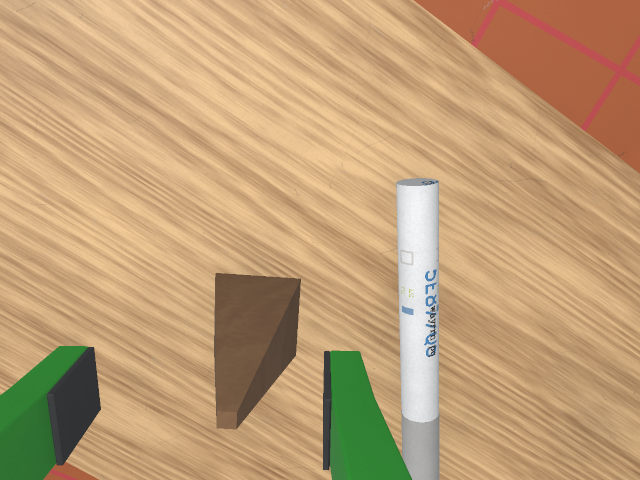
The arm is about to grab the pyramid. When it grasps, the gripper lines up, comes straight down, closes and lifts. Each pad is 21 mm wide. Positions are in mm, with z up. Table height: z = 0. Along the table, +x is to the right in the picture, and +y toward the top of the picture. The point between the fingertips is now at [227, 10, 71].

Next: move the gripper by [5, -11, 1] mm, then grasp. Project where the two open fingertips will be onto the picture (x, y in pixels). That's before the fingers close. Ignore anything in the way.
[118, 414] and [340, 418]

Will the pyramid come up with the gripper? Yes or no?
Yes

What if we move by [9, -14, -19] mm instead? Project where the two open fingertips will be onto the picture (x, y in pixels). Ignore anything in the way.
[153, 386] and [350, 389]

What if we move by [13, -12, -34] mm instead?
[176, 358] and [359, 362]

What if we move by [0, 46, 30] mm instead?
[16, 262] and [324, 268]

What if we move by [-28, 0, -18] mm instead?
[35, 349] and [238, 352]

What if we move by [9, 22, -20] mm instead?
[143, 282] and [351, 286]

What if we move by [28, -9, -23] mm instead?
[209, 366] and [405, 370]
